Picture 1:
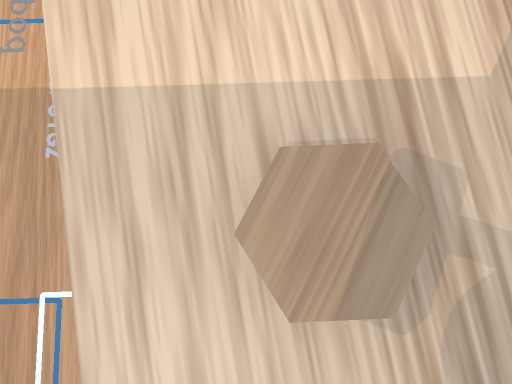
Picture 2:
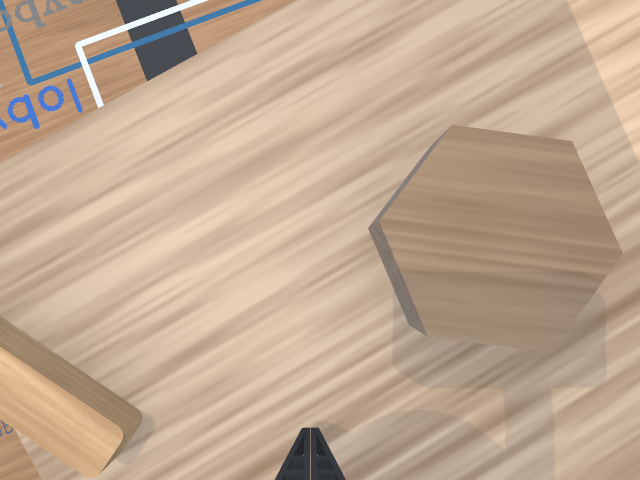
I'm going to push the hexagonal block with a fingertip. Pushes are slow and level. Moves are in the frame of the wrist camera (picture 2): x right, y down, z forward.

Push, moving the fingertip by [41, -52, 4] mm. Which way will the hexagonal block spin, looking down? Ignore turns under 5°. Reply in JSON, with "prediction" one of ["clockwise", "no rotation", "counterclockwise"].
{"prediction": "no rotation"}

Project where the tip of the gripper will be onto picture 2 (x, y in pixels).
[425, 284]
